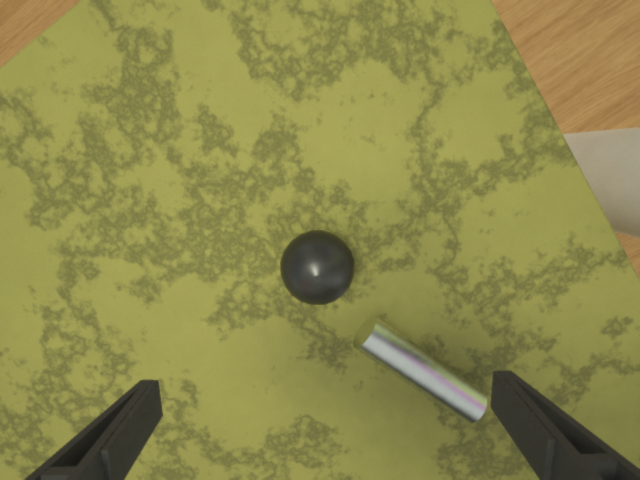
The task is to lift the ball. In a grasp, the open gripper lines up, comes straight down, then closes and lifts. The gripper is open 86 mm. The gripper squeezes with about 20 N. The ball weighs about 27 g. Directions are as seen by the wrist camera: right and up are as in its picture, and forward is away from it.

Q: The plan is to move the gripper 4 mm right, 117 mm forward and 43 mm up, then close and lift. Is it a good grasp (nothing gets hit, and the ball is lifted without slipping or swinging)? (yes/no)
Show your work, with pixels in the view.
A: Open fingertips: (254, 237) and (406, 233)
Their height above the table: 28 mm
Way in: clear.
The fingers overlap it by 10 mm from their tips.
They only catch its edge, so the first finger pushes it aside.
Answer: no

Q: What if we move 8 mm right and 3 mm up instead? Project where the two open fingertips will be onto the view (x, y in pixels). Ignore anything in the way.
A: (192, 384) and (522, 375)

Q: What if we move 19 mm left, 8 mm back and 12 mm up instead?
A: (67, 359) and (427, 350)

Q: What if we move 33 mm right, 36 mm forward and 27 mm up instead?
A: (297, 280) and (539, 274)
